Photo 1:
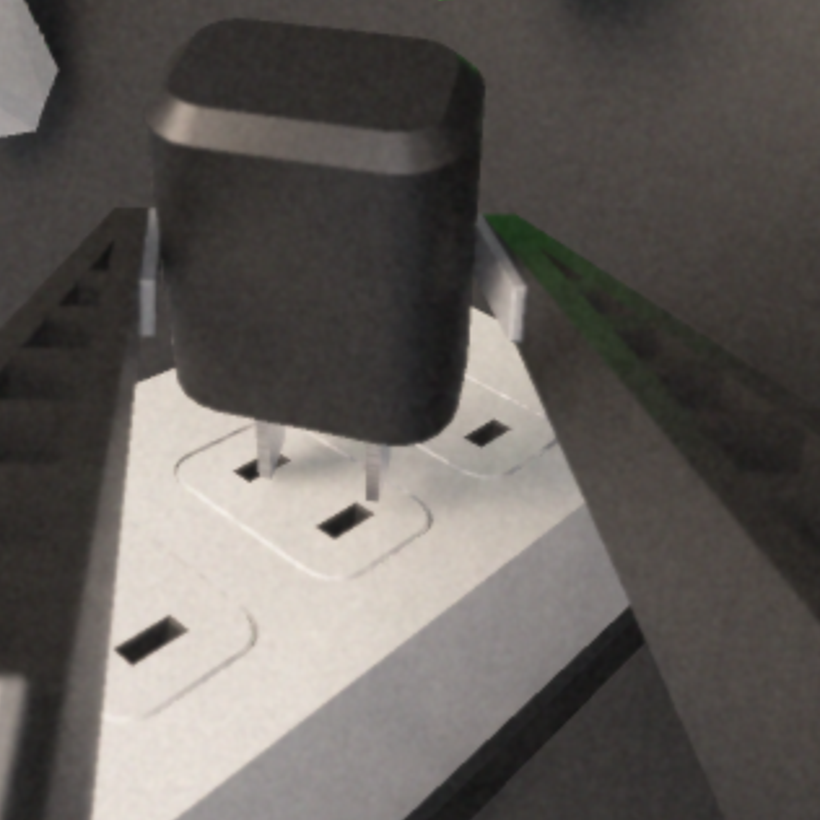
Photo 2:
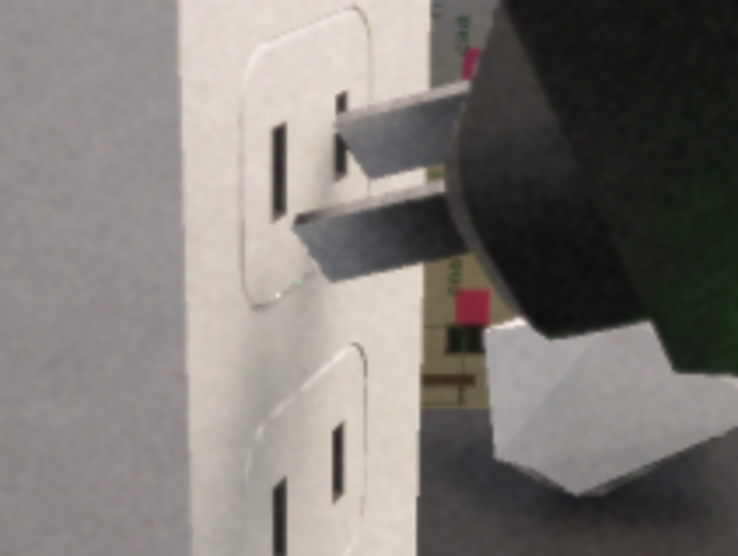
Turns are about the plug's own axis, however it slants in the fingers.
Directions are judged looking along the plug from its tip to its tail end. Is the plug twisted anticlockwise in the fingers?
Yes
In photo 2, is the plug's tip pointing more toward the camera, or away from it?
Away
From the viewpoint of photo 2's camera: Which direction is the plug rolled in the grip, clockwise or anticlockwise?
Clockwise
